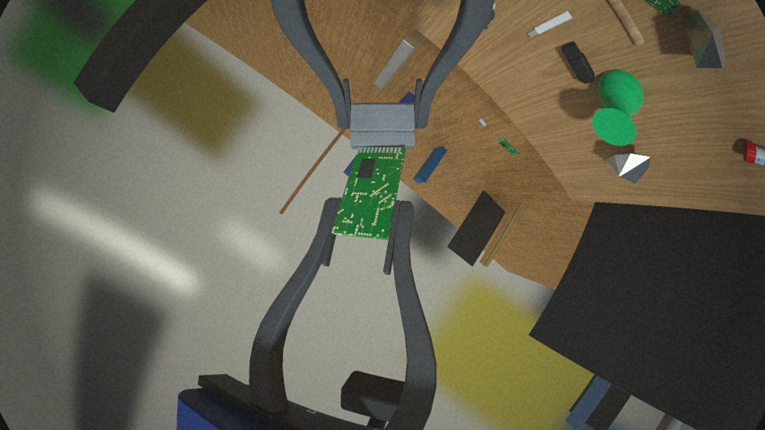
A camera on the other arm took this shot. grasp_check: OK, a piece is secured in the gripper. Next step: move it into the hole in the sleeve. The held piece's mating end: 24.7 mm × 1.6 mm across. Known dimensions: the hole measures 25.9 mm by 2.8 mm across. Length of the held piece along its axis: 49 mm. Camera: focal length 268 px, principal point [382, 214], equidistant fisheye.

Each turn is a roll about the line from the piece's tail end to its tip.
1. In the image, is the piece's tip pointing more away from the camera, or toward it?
away
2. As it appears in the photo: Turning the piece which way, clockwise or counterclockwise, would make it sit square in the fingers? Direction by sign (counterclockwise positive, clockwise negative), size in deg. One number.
0
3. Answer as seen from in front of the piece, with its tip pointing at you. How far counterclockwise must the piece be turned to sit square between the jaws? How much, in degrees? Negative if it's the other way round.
0
